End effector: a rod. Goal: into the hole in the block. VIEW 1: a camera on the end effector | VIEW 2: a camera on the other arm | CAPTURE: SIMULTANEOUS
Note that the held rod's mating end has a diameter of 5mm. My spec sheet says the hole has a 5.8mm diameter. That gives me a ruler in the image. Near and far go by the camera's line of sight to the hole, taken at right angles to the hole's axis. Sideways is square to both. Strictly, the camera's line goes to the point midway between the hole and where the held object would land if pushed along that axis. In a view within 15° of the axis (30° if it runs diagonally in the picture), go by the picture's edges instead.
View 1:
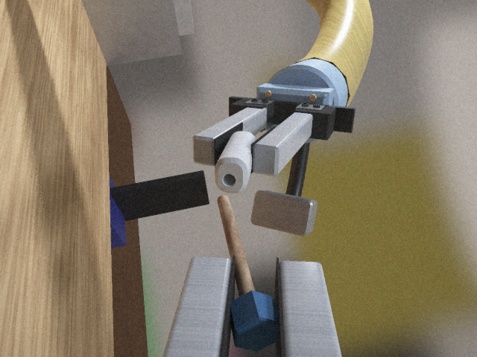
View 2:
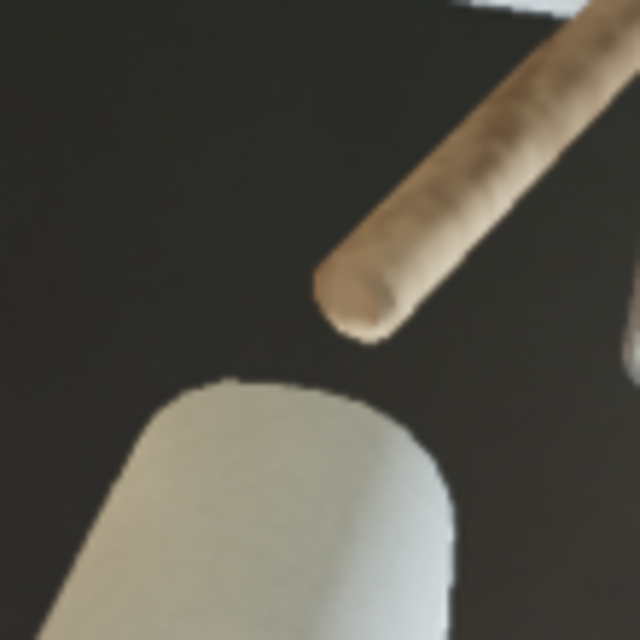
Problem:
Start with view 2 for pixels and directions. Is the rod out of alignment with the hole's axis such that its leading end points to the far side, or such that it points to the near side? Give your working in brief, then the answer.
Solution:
Leading end at (348, 305)
30 mm back along its center line: (600, 47)
If it were straight, that would be at (446, 70)
The difference has a component of 91.3 px to the near side
At about 15.13 px/mm, that's 91.3 / 15.13 = 6.0 mm
Its tail end leans asin(6.0 / 30) = 12° that way, so its leading end points to the far side
=> Far side
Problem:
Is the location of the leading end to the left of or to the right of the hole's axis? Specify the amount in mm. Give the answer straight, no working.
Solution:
Left, 0.7 mm
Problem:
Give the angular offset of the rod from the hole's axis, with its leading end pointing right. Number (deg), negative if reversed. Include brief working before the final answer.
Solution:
Leading end at (348, 305)
30 mm back along its center line: (600, 47)
If it were straight, that would be at (446, 70)
The difference has a component of 132.3 px right
At about 16.95 px/mm, that's 132.3 / 16.95 = 7.8 mm
Its tail end leans asin(7.8 / 30) = 15° that way, so its leading end points left
=> -15
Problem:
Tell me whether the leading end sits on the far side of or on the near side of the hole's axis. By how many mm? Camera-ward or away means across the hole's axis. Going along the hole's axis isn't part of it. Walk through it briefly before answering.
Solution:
View 2: leading end at (348, 305), hole at (284, 498)
View 1: leading end at (222, 199), hole at (229, 180)
Let g be the gap along the axis, d the offset away from view 2's camera, and s the offset to the right in view 2
s ≈ -0.7 mm
In view 2 it looks 10.4 mm out along the axis: 0.57 g - 0.82 d = 10.4
In view 1 it looks 0.5 mm across the axis (right is positive): -0.6 d + 0.8 s = 0.5
Solving: g = 15.7 mm, d = -1.8 mm
=> Near side, 1.8 mm
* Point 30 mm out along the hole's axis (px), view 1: (216, 211)
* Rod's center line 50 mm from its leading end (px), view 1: (245, 288)
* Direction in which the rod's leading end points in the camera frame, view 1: [-0.18, -0.49, 0.85]
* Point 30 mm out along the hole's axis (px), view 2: (399, 214)
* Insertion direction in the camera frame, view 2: [-0.30, 0.38, -0.87]
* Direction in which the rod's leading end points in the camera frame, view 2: [-0.58, 0.43, -0.69]
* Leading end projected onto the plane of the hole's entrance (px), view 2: (282, 465)
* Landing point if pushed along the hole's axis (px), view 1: (228, 183)
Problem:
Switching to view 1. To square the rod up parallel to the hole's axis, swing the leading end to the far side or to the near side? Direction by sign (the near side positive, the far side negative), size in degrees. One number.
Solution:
0
